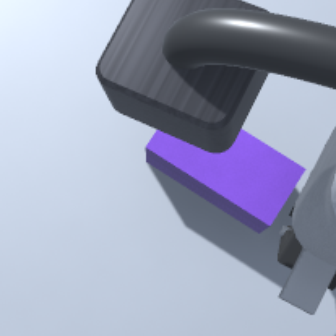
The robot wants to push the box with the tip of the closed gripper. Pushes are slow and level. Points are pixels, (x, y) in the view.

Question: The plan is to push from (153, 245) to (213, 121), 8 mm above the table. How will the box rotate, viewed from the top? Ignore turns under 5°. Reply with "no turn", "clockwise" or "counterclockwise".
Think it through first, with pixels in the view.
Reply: In the view, it goes mostly up.
The center of mass is at (222, 165).
The push's line passes left of the center of mass.
Pushing up, left of the center of mass, turns it clockwise.
Answer: clockwise
